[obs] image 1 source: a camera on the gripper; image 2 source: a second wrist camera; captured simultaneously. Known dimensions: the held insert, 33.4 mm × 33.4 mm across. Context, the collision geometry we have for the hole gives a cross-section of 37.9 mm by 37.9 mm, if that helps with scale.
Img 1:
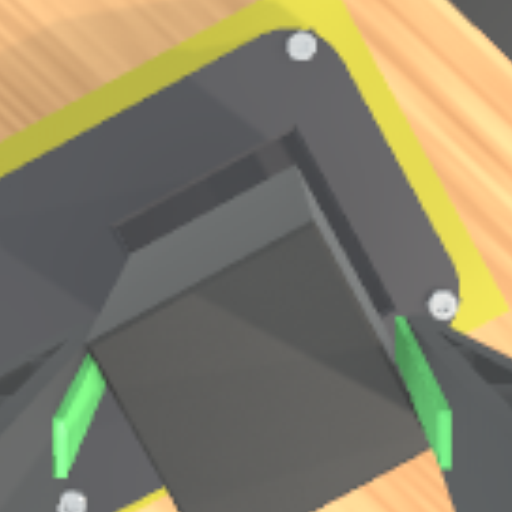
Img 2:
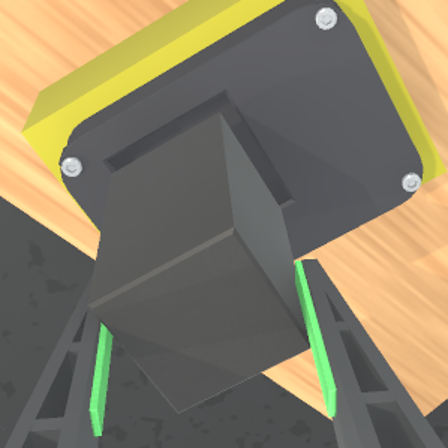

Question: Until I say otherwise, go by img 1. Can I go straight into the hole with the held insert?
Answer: Not yet. Move the held insert 1.9 mm toward the top of the picture. Then push it straight in.
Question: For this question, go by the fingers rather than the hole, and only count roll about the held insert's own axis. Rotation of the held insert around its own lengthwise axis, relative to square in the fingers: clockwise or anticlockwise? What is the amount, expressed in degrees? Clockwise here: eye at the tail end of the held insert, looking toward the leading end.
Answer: 27° anticlockwise
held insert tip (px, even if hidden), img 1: [258, 289]
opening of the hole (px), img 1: [252, 268]
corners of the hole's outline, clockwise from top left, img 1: [115, 228], [293, 130], [389, 307], [212, 403]
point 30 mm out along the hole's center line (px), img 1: [251, 304]
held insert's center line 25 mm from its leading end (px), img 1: [259, 323]
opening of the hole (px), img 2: [201, 181]
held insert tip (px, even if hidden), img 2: [198, 190]
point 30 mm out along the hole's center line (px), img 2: [204, 233]
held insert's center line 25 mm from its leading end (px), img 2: [200, 236]
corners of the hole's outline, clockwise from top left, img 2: [107, 161], [225, 93], [291, 200], [179, 260]
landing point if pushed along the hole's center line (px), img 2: [197, 175]
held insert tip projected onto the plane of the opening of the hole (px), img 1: [258, 278]
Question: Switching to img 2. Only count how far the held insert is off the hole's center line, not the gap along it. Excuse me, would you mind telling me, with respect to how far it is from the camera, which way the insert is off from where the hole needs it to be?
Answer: Too near the camera
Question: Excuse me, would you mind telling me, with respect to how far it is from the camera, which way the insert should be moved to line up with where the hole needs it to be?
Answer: Farther from the camera
